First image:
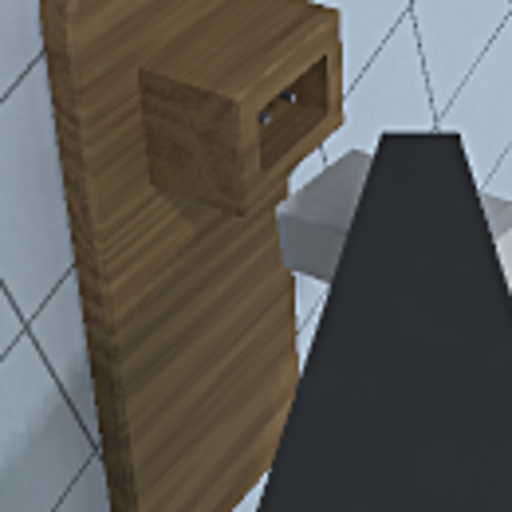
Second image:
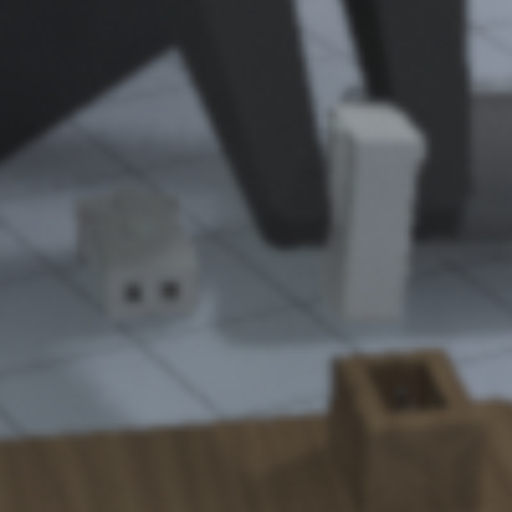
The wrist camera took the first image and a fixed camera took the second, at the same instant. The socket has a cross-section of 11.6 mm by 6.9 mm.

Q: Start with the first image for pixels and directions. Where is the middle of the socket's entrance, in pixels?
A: (294, 113)
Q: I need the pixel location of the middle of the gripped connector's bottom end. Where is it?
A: (317, 206)
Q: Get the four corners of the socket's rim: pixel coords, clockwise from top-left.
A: (257, 112), (327, 52), (329, 114), (261, 175)
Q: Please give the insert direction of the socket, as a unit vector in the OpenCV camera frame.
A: [-0.87, -0.29, 0.41]
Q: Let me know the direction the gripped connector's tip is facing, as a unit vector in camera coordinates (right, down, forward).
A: [-0.80, -0.27, 0.53]
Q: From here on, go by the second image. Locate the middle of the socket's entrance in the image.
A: (406, 386)
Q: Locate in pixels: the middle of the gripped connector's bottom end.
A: (359, 305)
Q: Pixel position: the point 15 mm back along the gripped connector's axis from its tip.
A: (372, 167)
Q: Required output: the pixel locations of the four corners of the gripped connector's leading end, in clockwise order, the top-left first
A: (317, 287), (376, 288), (402, 323), (341, 323)
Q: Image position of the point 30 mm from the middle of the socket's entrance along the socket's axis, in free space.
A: (420, 119)
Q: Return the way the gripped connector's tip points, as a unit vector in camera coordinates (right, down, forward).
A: [-0.07, 0.85, 0.52]
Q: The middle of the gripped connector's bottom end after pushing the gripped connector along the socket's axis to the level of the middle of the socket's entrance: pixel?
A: (357, 361)
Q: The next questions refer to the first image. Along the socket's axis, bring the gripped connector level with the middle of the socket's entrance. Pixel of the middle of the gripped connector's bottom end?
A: (256, 184)
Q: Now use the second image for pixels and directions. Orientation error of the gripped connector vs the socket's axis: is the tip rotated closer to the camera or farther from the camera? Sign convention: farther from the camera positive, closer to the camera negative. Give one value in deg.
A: -7
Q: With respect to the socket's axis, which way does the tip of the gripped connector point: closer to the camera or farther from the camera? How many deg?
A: Closer, 7 deg
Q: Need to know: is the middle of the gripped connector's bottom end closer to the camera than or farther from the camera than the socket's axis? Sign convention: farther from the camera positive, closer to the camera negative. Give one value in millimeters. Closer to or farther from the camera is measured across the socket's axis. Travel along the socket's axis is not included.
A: 5
